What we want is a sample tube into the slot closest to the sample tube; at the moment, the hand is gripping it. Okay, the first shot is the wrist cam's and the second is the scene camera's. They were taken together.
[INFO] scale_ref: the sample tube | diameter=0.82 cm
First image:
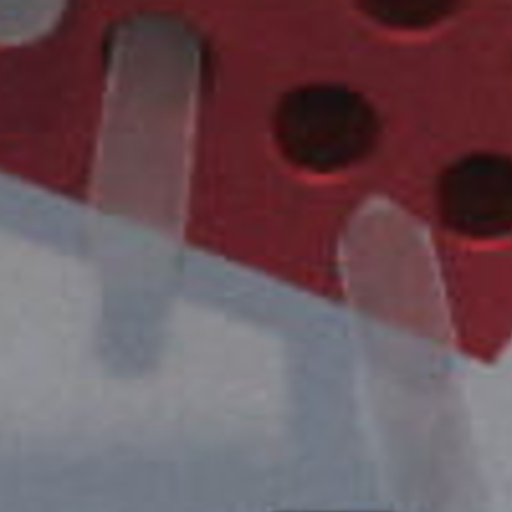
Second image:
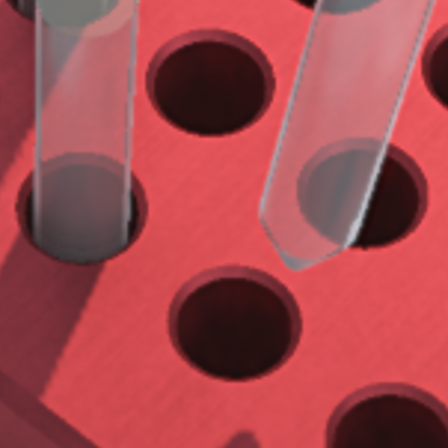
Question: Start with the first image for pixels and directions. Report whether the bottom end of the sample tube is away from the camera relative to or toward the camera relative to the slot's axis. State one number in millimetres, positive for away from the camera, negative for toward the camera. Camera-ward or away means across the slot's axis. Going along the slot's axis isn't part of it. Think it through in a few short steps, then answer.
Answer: The first image: tip at [375, 203], slot at [323, 133]
The second image: tip at [295, 260], slot at [234, 323]
Let g be the gap along the axis, d the offset away from the first image's camera, and s the offset to the right in the first image
s ≈ 4.5 mm
In the first image it looks 6.4 mm out along the axis: 0.51 g + 0.86 d - 0.02 s = 6.4
In the second image it looks 5.6 mm out along the axis: 0.51 g - 0.86 d - 0.1 s = 5.6
Solving: g = 12.3 mm, d = 0.3 mm
Answer: 0.3
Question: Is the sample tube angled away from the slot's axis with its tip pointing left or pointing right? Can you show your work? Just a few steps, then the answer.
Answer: Tip at [375, 203]
30 mm back along its center line: [419, 412]
If it were straight, that would be at [385, 411]
The difference has a component of 34.4 px right
At about 12.86 px/mm, that's 34.4 / 12.86 = 2.7 mm
Its back end leans asin(2.7 / 30) = 5° that way, so its tip points left
Answer: Left
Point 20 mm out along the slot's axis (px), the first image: [325, 250]
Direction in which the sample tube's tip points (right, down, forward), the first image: [-0.09, -0.71, 0.69]
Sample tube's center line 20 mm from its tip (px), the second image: [335, 131]
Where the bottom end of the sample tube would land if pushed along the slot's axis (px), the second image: [285, 335]
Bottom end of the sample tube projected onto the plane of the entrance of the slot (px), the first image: [371, 134]
